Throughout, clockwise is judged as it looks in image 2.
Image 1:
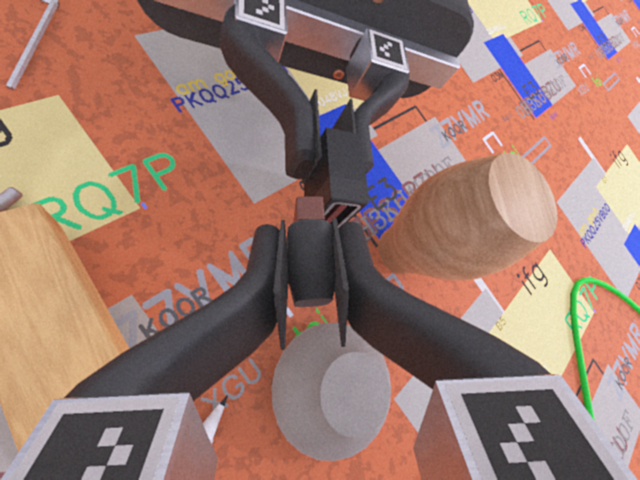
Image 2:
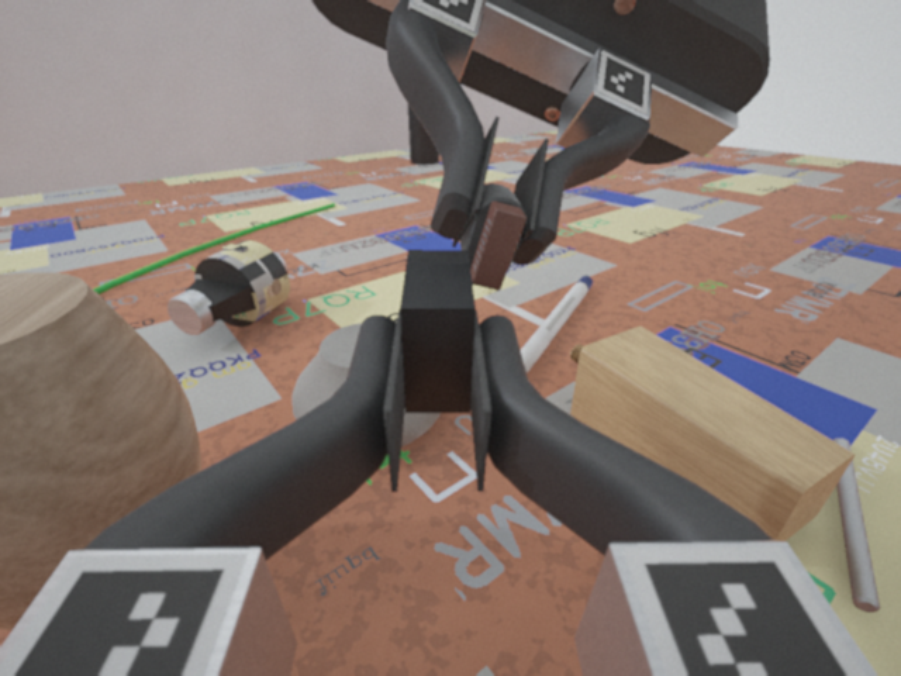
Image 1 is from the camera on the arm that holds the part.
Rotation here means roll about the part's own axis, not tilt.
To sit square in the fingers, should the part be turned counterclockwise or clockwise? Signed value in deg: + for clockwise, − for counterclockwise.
+6
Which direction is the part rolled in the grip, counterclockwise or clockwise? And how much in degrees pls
6° counterclockwise
